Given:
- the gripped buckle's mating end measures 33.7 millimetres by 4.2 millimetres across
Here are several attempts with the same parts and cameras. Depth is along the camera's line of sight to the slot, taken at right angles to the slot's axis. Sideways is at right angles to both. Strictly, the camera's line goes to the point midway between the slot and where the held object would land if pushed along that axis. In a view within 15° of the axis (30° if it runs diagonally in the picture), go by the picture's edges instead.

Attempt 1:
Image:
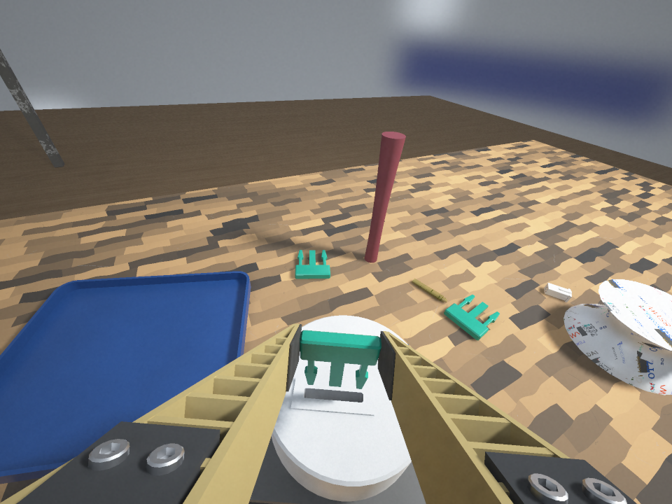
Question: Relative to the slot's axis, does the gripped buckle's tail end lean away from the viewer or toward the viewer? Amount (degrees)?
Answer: 0°
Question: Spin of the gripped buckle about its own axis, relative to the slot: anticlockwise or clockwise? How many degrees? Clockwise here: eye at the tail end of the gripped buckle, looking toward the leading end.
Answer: 0°
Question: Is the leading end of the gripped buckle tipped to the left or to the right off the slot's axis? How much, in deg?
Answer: 0°
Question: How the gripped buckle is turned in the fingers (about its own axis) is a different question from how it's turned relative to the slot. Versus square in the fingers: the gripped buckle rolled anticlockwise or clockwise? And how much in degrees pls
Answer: 0°
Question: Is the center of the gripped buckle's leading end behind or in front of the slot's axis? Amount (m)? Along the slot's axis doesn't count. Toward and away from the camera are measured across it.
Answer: 0.0000 m
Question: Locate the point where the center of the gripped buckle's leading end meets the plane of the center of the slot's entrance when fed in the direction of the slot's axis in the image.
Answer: (333, 395)
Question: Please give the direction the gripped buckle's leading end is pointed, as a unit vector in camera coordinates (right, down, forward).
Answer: [-0.06, 0.78, 0.63]

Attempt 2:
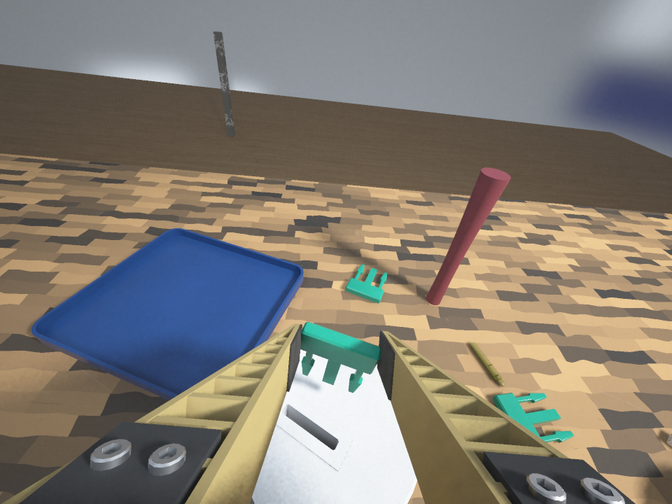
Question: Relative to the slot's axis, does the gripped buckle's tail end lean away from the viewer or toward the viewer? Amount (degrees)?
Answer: toward, 1°
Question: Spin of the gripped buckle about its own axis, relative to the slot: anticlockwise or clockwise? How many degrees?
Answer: anticlockwise, 14°
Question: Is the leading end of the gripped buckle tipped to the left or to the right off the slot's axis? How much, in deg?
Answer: left, 3°
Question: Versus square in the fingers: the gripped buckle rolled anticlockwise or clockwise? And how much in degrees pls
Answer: clockwise, 13°
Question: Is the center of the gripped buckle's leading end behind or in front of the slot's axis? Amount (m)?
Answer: behind, 0.0182 m
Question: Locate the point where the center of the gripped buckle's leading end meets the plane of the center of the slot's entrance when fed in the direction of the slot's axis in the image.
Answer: (326, 394)
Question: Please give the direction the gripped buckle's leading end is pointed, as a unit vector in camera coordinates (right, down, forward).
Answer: [-0.16, 0.74, 0.66]

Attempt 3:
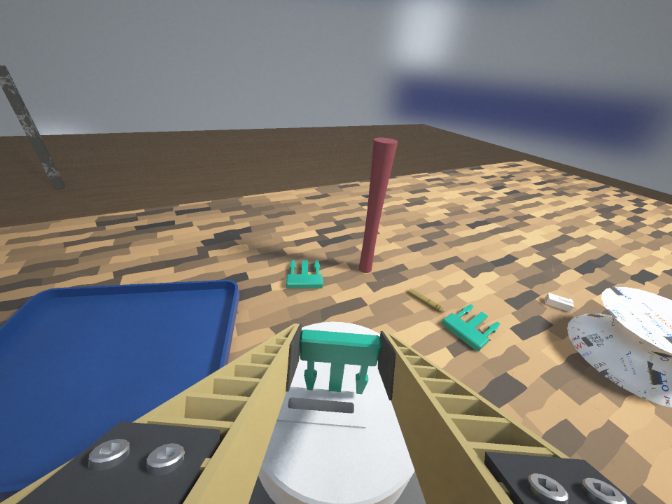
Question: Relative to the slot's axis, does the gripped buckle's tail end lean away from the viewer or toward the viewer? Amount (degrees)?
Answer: 0°
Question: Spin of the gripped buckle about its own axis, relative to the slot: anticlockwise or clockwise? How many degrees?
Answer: 0°
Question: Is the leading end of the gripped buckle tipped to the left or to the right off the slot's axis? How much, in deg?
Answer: 0°
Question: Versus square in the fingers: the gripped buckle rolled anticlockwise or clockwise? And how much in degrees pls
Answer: 0°
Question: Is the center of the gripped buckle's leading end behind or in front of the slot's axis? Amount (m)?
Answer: behind, 0.0078 m
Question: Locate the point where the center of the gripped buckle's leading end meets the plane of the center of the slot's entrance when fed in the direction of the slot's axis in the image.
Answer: (334, 392)
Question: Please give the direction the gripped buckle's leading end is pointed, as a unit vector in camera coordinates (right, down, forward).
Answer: [-0.07, 0.82, 0.56]

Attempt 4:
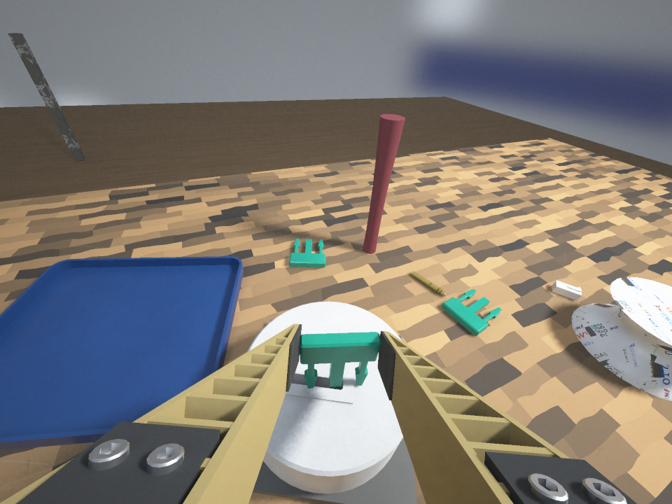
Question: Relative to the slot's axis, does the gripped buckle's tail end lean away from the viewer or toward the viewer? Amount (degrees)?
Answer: 0°
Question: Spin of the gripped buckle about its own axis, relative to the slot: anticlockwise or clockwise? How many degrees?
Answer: anticlockwise, 11°
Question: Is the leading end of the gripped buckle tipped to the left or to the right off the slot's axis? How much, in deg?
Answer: 0°
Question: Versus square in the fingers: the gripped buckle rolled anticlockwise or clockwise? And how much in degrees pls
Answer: anticlockwise, 8°
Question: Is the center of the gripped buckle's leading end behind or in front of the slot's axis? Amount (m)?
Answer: in front, 0.0006 m
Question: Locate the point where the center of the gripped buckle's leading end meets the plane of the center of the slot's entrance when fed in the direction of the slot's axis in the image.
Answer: (335, 383)
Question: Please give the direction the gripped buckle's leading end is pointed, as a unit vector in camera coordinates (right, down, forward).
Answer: [-0.06, 0.78, 0.63]

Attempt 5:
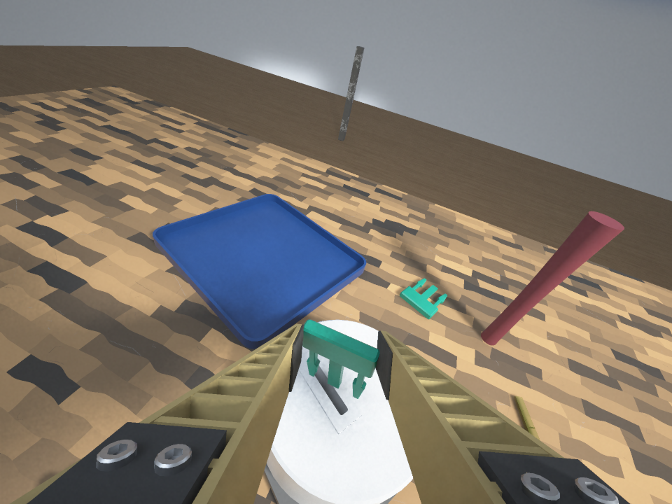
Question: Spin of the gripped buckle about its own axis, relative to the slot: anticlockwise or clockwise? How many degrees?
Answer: anticlockwise, 28°
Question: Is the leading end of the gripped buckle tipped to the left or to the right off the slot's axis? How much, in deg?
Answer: right, 8°
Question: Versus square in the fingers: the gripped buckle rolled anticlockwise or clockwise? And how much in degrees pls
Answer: clockwise, 22°
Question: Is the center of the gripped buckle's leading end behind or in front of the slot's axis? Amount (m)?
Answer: in front, 0.0022 m
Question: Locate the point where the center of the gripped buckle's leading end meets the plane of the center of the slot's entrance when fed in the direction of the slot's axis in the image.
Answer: (330, 391)
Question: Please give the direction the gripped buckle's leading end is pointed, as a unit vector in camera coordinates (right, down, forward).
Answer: [-0.06, 0.78, 0.63]

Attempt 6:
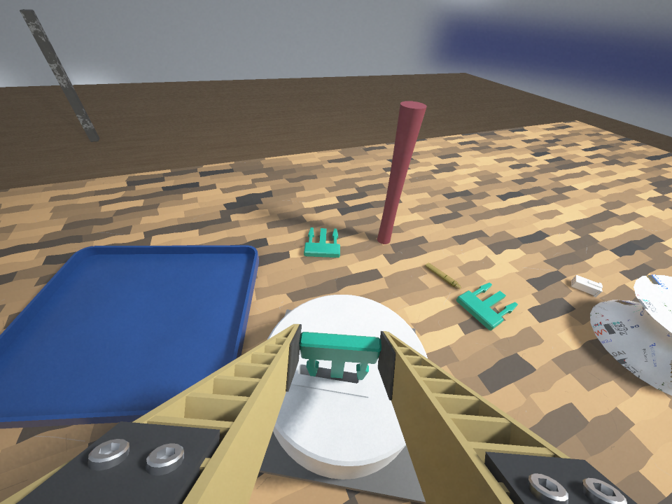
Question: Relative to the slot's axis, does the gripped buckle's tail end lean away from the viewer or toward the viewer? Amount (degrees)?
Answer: toward, 5°
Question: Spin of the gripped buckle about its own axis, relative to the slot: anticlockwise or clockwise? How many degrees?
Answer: anticlockwise, 5°
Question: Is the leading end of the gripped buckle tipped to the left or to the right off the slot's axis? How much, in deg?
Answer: 0°
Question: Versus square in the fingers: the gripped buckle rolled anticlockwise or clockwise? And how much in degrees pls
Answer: 0°
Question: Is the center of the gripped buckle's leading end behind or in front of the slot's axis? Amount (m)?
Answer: in front, 0.0003 m
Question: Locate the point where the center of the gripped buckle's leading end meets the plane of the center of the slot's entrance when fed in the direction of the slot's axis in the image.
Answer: (336, 375)
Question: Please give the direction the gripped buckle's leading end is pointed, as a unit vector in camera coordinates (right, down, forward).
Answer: [-0.04, 0.68, 0.73]

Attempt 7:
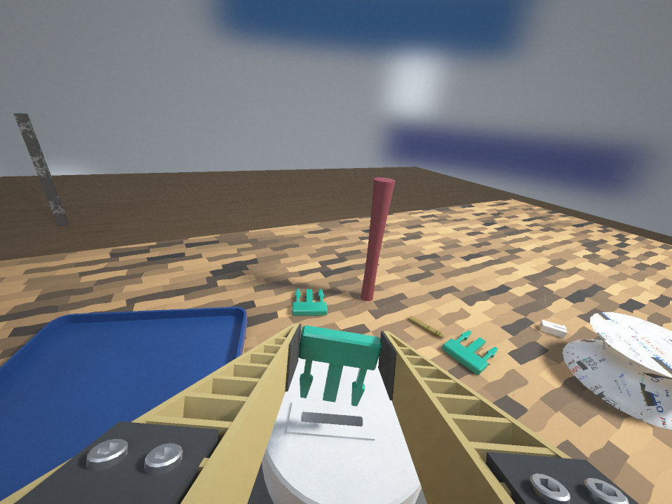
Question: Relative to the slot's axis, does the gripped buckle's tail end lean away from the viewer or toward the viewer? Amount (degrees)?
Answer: away, 3°
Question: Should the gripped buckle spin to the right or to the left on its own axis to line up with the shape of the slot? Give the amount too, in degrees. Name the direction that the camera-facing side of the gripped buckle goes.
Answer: right, 2°
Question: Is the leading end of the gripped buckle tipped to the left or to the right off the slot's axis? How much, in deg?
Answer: left, 4°
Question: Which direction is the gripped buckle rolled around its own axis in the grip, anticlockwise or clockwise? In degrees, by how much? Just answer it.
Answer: clockwise, 1°
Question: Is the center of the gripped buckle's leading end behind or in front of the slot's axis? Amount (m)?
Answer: in front, 0.0015 m
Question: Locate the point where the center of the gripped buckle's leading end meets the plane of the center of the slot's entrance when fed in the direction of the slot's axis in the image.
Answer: (327, 421)
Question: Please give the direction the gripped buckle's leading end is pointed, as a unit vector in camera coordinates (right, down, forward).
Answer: [-0.15, 0.90, 0.41]

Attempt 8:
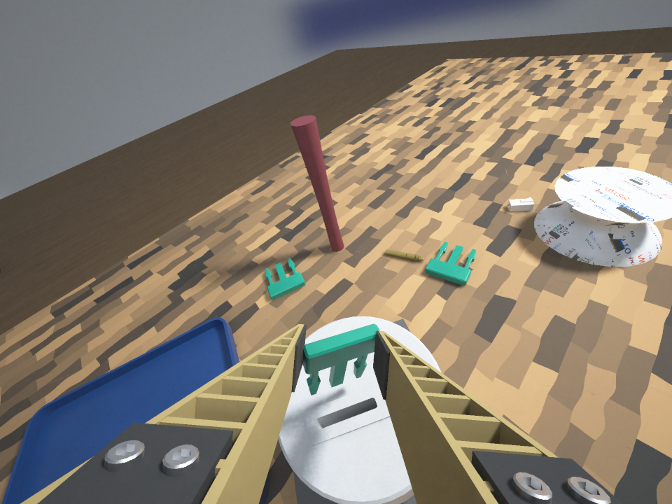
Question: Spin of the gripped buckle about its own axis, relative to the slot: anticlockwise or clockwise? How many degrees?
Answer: anticlockwise, 7°
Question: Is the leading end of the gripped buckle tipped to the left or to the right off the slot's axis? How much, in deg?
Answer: left, 17°
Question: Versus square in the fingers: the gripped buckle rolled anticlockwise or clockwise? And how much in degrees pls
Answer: anticlockwise, 25°
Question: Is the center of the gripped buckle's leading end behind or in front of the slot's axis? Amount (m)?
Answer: behind, 0.0118 m
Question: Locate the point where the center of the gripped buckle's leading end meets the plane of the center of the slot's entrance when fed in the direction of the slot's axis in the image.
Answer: (340, 391)
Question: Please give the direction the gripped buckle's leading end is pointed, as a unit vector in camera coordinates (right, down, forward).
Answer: [-0.09, 0.76, 0.64]
